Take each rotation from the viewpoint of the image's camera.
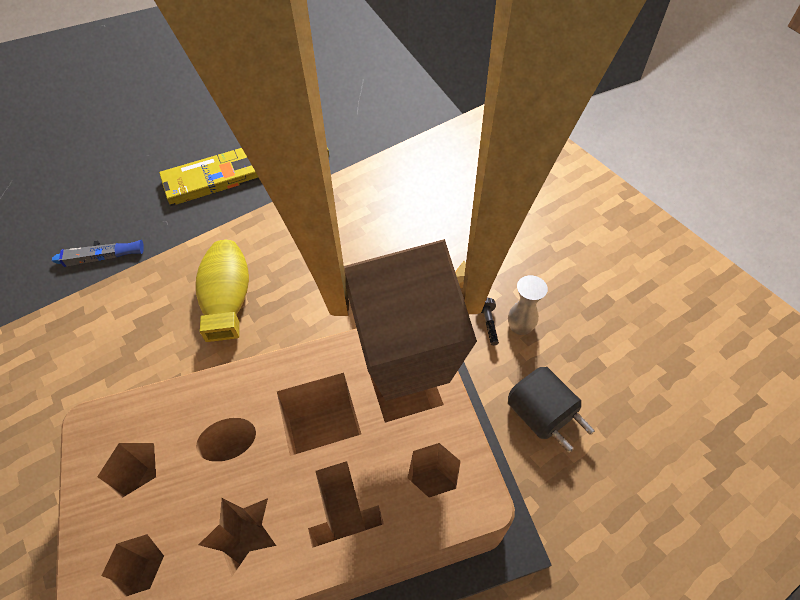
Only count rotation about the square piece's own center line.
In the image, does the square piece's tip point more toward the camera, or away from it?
Away
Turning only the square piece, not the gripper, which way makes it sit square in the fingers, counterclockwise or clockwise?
Clockwise
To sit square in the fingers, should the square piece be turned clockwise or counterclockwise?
Clockwise
